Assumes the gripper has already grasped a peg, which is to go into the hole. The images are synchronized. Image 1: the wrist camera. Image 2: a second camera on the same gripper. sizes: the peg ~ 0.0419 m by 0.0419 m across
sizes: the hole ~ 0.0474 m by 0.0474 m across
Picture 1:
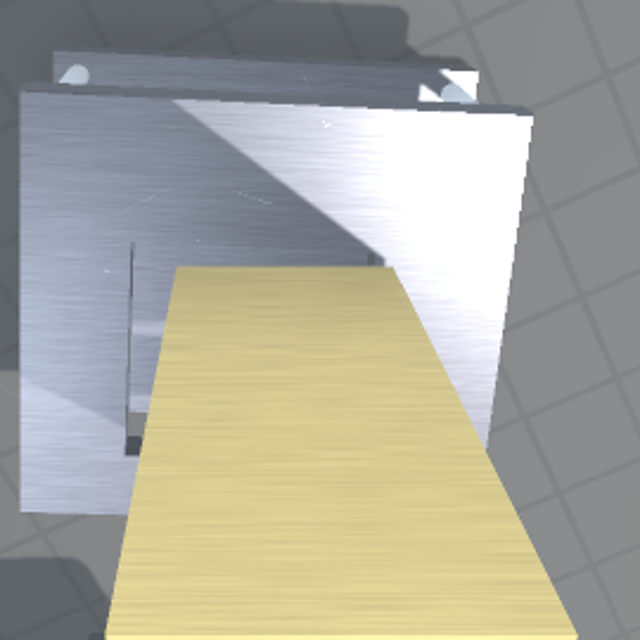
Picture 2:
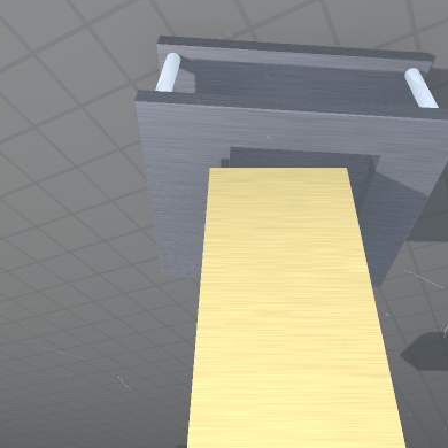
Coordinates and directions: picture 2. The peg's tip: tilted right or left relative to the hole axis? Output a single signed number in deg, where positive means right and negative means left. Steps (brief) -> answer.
Tip at (274, 205)
50 mm back along its center line: (282, 356)
If it were straight, that would be at (279, 350)
The difference has a component of 2.9 px right
At about 3.82 px/mm, that's 2.9 / 3.82 = 0.8 mm
Its tail end leans asin(0.8 / 50) = 1° that way, so its tip points left
Final answer: -1
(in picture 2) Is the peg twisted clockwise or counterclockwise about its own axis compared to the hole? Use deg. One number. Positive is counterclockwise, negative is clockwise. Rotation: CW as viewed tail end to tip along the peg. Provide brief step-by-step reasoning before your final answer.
Across its tip, its midline runs from (217, 205) to (331, 205)
Matched to the hole, that would run from (217, 203) to (331, 207)
So it's rolled about 3° counterclockwise
Final answer: 3
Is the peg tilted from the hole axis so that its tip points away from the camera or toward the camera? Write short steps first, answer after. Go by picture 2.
If it were straight, the peg would be seen about 48° from end-on
It's seen about 54° from end-on
Its tail end leans 54 - 48 = 6° away from the camera, so its tip points toward the camera
Final answer: toward
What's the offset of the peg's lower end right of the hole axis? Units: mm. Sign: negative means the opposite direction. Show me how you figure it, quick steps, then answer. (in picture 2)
Tip at (274, 205), hole at (295, 201)
Gap along the axis ≈ 2.4 mm
Pushed straight in, it lands at (274, 200)
Its miss has a component of 20.5 px left
Scale that way ≈ 2.86 px/mm
Offset = 20.5 / 2.86 = 7.2 mm
Final answer: -7.2
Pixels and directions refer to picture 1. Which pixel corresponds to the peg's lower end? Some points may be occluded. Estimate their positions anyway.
(283, 366)
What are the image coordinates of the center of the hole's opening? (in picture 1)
(246, 356)
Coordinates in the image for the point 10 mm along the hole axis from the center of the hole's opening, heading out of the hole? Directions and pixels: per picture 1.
(248, 386)
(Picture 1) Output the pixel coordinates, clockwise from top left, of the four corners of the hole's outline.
(131, 241), (375, 252), (353, 463), (124, 456)
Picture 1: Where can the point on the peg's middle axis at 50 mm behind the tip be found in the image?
(303, 538)
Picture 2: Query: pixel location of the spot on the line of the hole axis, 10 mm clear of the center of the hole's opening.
(297, 224)
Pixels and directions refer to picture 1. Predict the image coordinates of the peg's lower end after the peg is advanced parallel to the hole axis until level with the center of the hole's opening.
(282, 359)
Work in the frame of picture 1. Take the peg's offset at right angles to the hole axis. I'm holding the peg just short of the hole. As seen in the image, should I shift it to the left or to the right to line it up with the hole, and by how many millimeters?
To the left, 7.2 mm
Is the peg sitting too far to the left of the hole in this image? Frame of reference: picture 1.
No
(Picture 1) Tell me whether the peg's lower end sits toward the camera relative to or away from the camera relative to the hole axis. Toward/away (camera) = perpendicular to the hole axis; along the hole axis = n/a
away
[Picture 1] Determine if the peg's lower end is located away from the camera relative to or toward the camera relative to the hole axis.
away
